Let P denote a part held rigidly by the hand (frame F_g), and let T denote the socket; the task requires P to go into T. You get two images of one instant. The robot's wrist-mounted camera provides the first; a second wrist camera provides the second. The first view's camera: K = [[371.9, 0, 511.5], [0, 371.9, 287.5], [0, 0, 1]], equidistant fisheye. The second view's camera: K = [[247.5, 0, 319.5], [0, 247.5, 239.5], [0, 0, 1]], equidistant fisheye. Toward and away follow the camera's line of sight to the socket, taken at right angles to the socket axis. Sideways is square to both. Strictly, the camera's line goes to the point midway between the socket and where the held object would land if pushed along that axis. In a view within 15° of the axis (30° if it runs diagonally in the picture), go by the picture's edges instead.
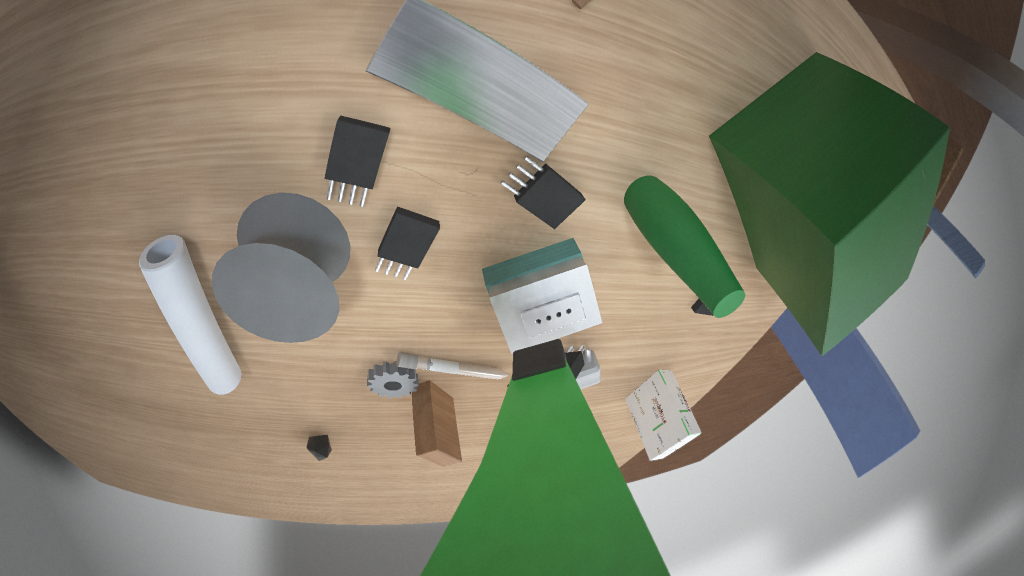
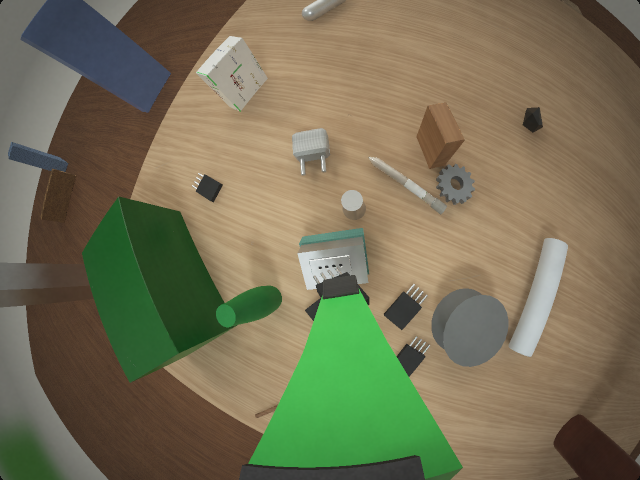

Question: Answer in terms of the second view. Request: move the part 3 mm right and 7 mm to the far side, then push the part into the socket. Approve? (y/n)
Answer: No. Swing the part's tail end 29° left, pivoting on its tip. Then make that move, and slide it straight in.
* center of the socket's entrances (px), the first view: (553,316)
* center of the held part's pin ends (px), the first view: (567,348)
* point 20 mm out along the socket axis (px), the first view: (561,335)
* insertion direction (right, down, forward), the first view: [-0.07, -0.34, 0.94]
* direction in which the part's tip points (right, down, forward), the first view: [0.43, -0.28, 0.86]
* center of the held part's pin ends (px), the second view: (325,272)
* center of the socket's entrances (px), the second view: (330,266)
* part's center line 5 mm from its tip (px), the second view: (328,276)
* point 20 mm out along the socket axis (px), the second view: (328,281)
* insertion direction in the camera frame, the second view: [0.11, -0.38, 0.92]
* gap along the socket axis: 20 mm
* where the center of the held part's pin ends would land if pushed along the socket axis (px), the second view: (327,258)
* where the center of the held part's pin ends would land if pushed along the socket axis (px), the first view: (559,328)
